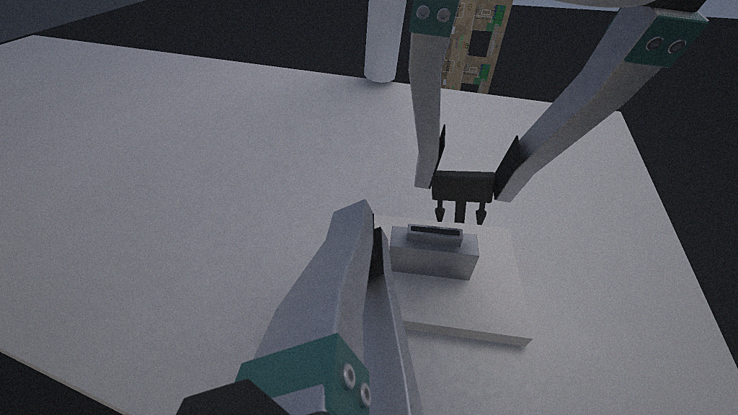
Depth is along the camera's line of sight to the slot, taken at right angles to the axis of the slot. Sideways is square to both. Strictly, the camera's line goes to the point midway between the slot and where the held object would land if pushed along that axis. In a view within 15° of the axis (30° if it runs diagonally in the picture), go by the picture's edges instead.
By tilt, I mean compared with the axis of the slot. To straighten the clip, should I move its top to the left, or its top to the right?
Top to the right
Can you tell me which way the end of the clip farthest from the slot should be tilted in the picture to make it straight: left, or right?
Right
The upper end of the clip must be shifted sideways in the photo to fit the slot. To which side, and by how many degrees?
Right, 8°
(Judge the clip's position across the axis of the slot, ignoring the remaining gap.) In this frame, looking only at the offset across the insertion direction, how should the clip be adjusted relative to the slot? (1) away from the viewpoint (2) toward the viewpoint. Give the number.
2
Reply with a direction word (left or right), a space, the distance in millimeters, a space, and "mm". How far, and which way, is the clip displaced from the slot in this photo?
right 16 mm
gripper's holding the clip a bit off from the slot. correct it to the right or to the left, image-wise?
to the left
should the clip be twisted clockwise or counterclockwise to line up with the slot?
counterclockwise
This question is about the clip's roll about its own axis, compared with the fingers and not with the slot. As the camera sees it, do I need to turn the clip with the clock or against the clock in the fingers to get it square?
against
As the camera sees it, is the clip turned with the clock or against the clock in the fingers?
with
